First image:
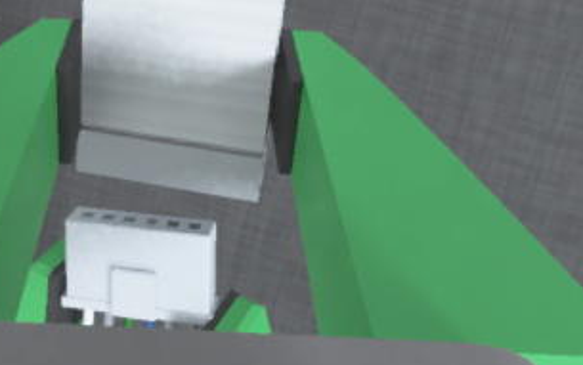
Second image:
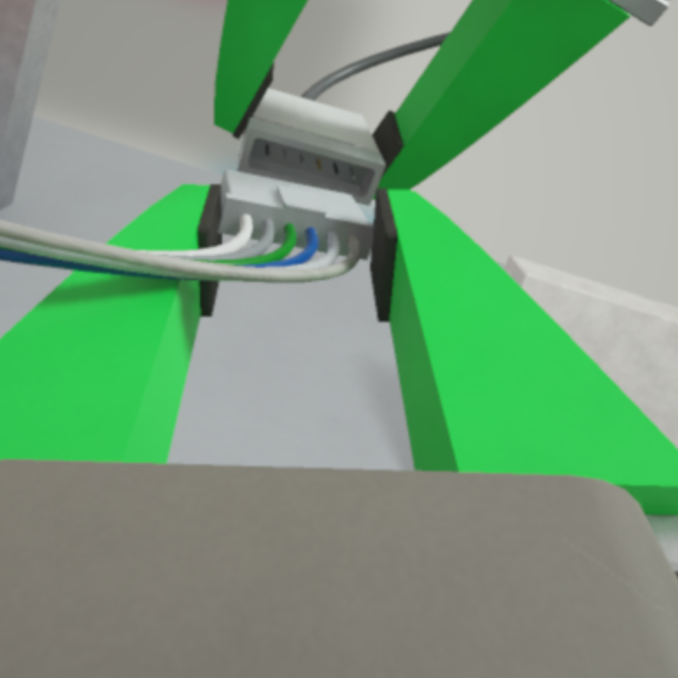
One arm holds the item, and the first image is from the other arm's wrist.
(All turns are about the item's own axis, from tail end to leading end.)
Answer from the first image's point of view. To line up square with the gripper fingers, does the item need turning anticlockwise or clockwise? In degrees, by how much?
clockwise, 14°

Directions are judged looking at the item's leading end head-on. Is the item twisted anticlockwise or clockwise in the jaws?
anticlockwise

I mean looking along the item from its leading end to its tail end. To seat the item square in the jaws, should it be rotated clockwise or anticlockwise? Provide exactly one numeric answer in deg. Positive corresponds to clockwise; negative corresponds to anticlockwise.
14

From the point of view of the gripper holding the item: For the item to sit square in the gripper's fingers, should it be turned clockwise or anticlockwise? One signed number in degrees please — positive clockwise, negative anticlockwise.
-14
